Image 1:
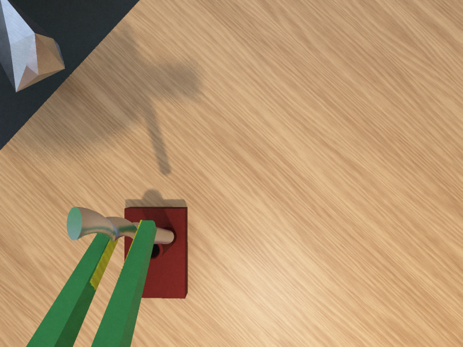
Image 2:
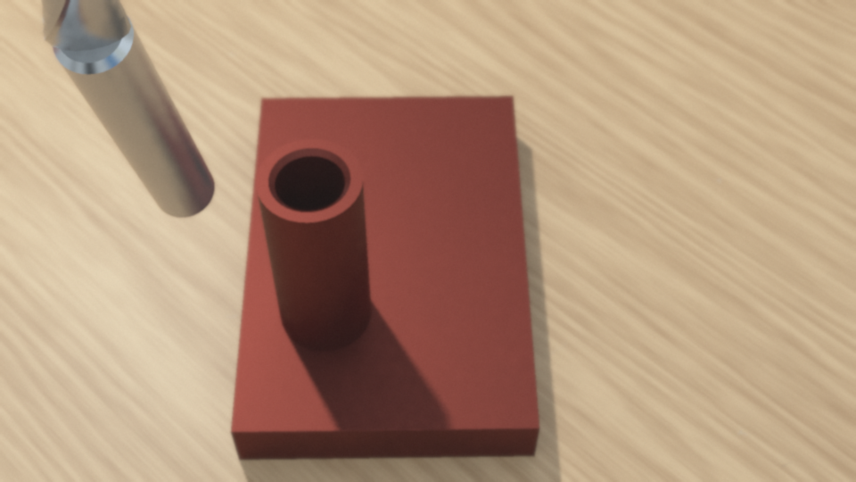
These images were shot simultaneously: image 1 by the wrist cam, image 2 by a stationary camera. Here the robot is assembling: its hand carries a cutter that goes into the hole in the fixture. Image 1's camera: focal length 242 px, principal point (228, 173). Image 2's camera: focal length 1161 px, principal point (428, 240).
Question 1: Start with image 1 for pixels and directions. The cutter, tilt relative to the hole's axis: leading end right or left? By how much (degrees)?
Left, 2 degrees
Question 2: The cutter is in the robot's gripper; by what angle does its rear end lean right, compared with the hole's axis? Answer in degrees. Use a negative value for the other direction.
2
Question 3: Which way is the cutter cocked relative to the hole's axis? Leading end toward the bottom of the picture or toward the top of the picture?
Down
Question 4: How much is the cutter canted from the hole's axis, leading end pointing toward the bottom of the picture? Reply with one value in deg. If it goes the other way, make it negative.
16
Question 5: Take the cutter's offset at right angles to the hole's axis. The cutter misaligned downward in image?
No
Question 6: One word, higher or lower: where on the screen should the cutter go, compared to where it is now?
lower
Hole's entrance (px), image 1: (151, 250)
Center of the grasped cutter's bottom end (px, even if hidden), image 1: (167, 237)
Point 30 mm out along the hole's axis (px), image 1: (136, 263)
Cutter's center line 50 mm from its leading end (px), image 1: (146, 233)
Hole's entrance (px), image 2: (309, 179)
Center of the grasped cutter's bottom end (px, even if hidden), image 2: (185, 191)
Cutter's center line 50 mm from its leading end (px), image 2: (96, 44)
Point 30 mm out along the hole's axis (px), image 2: (295, 66)
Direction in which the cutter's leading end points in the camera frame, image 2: [0.03, 0.33, 0.94]
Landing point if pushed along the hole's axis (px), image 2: (200, 248)
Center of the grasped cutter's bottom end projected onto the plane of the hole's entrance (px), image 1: (173, 232)
